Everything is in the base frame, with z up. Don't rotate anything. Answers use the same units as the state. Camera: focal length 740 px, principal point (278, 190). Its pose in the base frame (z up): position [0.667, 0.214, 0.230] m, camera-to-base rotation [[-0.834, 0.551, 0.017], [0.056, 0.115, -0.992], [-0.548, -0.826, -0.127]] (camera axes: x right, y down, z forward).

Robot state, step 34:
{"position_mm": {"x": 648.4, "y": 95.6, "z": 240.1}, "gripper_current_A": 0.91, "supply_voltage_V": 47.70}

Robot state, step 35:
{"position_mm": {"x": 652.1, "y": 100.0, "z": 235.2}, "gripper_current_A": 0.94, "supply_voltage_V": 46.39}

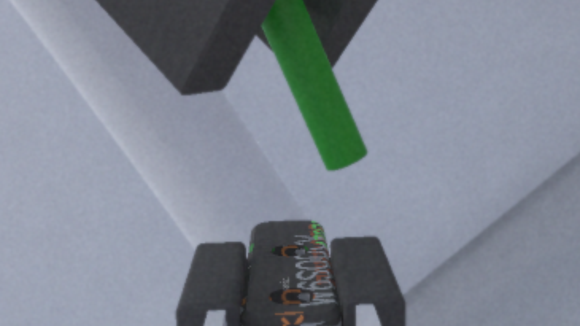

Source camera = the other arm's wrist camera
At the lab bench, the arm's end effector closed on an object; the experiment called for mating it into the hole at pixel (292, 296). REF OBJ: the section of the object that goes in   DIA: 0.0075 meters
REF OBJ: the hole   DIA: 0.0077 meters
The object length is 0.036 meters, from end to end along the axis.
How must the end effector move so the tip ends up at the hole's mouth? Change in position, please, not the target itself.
{"x": 19.9, "y": 3.2, "z": -13.3}

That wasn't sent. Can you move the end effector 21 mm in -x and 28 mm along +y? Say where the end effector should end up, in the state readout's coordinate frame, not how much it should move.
{"x": 631.1, "y": 128.0, "z": 235.2}

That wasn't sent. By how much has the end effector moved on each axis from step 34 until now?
{"x": 3.7, "y": 4.4, "z": -4.9}
